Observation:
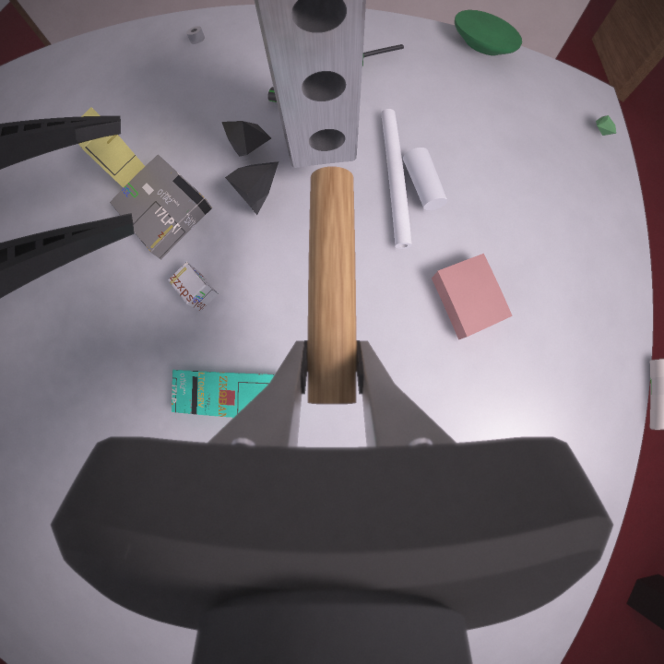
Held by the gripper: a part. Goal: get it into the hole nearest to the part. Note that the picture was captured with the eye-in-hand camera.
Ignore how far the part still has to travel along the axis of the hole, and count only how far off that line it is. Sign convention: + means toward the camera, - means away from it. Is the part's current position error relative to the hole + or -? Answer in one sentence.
The error is -.
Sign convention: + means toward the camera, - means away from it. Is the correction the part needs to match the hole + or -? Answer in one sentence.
The correction is +.
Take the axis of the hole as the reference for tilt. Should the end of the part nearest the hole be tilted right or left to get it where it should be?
left
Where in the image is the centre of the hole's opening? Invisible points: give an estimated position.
[323, 86]
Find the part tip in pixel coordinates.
[332, 177]
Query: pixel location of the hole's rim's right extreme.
[346, 83]
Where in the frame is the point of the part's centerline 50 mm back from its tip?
[332, 297]
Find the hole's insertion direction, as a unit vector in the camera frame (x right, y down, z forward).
[-0.12, -0.98, 0.14]
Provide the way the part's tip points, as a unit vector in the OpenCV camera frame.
[0.00, -0.99, 0.12]
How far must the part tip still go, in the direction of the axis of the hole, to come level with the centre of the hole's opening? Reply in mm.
53 mm
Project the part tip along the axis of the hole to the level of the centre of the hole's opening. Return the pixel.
[318, 90]
